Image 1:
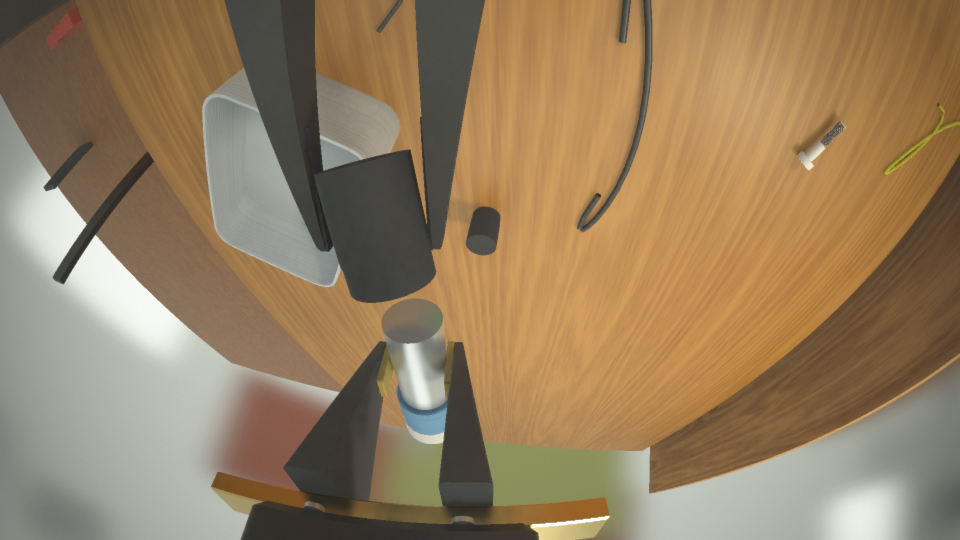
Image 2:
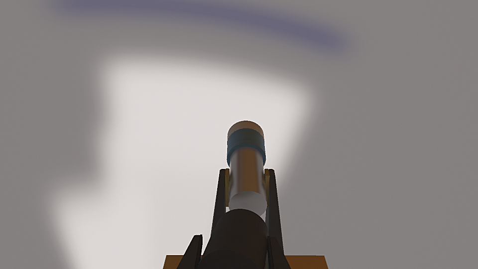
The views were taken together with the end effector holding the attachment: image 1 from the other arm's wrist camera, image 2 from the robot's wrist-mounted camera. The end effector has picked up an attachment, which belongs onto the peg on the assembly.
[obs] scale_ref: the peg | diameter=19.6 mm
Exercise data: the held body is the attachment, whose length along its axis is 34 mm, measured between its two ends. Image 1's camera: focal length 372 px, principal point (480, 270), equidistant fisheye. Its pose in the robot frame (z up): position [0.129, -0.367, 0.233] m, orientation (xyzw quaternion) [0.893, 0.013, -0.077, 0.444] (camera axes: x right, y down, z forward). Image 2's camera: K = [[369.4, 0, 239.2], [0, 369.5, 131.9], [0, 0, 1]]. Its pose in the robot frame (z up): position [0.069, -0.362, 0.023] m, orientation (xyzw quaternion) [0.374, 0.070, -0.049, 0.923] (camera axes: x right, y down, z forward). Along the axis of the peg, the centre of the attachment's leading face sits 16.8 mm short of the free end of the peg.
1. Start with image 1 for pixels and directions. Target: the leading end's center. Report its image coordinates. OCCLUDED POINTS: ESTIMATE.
(393, 281)

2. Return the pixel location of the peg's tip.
(411, 319)

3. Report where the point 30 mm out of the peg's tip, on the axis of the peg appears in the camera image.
(397, 239)

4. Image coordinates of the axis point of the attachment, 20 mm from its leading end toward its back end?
(374, 213)

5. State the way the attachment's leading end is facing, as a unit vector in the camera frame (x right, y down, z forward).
[0.17, 0.91, 0.38]

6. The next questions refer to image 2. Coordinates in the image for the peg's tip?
(247, 205)

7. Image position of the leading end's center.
(242, 232)

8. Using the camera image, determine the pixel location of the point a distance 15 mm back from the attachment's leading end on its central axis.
(236, 250)

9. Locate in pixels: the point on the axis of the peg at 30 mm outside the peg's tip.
(249, 253)

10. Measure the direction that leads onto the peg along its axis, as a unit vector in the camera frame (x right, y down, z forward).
[0.00, -0.53, 0.85]

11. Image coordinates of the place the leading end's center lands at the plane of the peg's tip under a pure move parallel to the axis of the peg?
(241, 207)

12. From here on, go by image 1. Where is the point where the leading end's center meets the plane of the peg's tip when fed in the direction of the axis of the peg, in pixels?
(401, 322)

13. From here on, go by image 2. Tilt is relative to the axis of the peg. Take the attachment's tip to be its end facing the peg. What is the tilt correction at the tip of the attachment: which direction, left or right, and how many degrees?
Left, 9°

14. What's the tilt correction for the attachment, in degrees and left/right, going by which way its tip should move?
9° left

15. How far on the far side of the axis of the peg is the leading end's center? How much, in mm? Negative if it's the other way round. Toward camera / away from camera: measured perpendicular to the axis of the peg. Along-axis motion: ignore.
1

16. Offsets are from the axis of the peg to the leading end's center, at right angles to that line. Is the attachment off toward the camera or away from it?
away

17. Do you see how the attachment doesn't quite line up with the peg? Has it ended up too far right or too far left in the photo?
It's ended up too far left.

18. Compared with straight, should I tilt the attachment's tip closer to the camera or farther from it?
Closer to the camera.

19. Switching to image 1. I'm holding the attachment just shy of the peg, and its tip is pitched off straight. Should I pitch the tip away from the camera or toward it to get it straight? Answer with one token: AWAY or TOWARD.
AWAY

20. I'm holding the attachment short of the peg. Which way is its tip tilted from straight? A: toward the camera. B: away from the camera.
A
